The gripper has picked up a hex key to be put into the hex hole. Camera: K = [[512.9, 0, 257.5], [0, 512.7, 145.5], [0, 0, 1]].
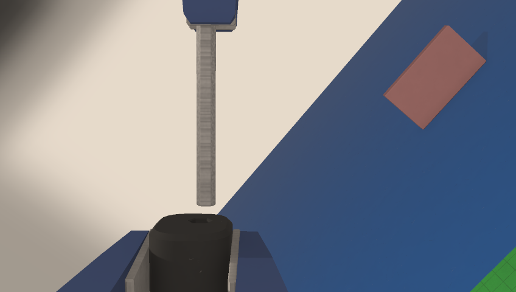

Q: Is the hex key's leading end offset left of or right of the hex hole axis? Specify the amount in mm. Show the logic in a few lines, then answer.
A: Tip at (206, 205), hex hole at (200, 220)
Gap along the axis ≈ 4.0 mm
Pushed straight in, it lands at (206, 219)
Its miss has a component of 5.9 px right
Scale that way ≈ 3.69 px/mm
Offset = 5.9 / 3.69 = 1.6 mm
So: 1.6 mm right
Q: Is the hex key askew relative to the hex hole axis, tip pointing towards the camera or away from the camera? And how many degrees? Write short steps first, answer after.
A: If it were straight, the hex key would be seen about 78° from end-on
It's seen about 80° from end-on
Its back end leans 80 - 78 = 2° away from the camera, so its tip points towards the camera
So: 2° towards
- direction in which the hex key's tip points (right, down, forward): [-0.01, 1.00, 0.06]
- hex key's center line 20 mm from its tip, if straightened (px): (206, 132)
